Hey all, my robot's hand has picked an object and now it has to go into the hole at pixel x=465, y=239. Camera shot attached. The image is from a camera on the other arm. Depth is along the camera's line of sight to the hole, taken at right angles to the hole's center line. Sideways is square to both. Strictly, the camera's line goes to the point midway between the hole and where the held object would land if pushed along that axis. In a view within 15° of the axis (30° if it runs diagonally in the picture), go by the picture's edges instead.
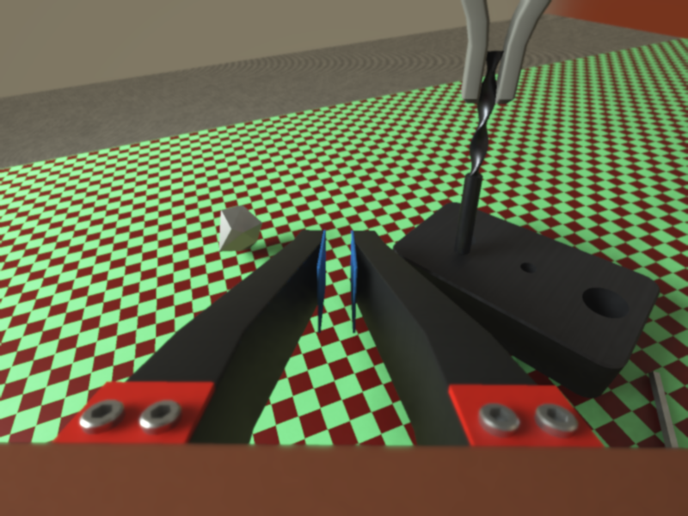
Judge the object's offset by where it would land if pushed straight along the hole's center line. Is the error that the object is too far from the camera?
No
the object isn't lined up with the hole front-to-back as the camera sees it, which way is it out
forward, toward the camera
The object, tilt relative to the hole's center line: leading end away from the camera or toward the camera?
toward
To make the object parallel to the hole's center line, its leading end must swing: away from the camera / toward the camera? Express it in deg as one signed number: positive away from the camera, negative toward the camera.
14
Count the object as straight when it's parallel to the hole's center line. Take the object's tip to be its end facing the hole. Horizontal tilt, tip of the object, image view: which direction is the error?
Right
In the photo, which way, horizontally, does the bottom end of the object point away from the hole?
Right
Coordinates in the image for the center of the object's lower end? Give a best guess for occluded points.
(461, 252)
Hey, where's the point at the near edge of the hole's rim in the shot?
(464, 245)
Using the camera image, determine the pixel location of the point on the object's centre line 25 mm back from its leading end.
(470, 196)
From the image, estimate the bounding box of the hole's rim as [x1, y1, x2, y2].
[455, 233, 476, 245]
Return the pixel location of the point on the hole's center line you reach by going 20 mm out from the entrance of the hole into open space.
(473, 202)
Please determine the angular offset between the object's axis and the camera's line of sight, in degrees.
64°
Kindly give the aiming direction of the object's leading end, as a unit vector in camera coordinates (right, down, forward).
[0.01, 0.88, 0.47]
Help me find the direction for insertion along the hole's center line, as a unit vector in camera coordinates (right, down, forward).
[0.06, 0.75, 0.66]
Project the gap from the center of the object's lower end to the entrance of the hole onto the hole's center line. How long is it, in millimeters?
1.6 mm
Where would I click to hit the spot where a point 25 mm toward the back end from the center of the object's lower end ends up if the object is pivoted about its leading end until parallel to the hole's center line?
(471, 202)
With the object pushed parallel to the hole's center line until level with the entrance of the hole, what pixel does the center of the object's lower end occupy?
(461, 254)
